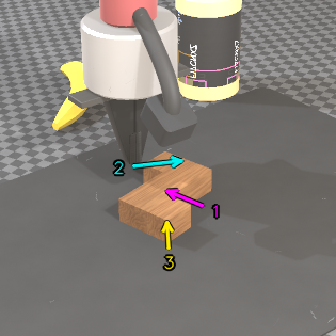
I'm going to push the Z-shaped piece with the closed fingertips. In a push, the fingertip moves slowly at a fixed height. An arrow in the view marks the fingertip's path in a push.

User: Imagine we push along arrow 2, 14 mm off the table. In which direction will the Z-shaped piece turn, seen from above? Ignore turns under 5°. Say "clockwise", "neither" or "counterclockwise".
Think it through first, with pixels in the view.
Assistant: The push goes from (133, 166) to (181, 160).
In the view, it goes mostly right.
The center of mass is at (166, 194).
The push's line passes above the center of mass.
Pushing right, above the center of mass, turns it clockwise.
Answer: clockwise
